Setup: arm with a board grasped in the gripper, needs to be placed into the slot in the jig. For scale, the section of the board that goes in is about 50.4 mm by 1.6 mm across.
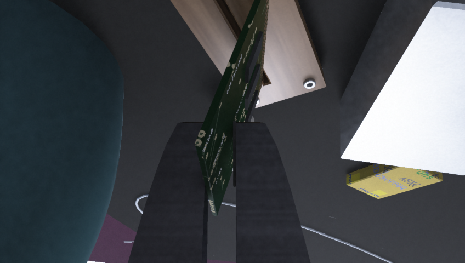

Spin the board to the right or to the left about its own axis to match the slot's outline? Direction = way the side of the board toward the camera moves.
Left

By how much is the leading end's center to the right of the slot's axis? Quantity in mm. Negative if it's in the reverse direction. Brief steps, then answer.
Leading end at (263, 39), slot at (240, 36)
Gap along the axis ≈ 5.2 mm
Pushed straight in, it lands at (262, 29)
Its miss has a component of 22.7 px to the right
Scale that way ≈ 2.98 px/mm
Offset = 22.7 / 2.98 = 7.6 mm
Final answer: 7.6

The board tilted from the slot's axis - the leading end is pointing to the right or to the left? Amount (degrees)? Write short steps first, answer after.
Leading end at (263, 39)
50 mm back along its center line: (212, 177)
If it were straight, that would be at (276, 175)
The difference has a component of 64.7 px to the left
At about 3.97 px/mm, that's 64.7 / 3.97 = 16.3 mm
Its back end leans asin(16.3 / 50) = 19° that way, so its leading end points to the right
Final answer: Right, 19 degrees

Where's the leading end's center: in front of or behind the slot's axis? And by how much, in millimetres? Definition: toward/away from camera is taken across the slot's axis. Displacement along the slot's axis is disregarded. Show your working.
Leading end at (263, 39), slot at (240, 36)
Gap along the axis ≈ 5.2 mm
Pushed straight in, it lands at (262, 29)
Its miss has a component of 5.5 px toward the viewer
Scale that way ≈ 2.4 px/mm
Offset = 5.5 / 2.4 = 2.3 mm
Final answer: In front, 2.3 mm
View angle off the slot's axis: 39 degrees
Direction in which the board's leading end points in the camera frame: [0.31, -0.84, 0.45]
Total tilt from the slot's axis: 20 degrees
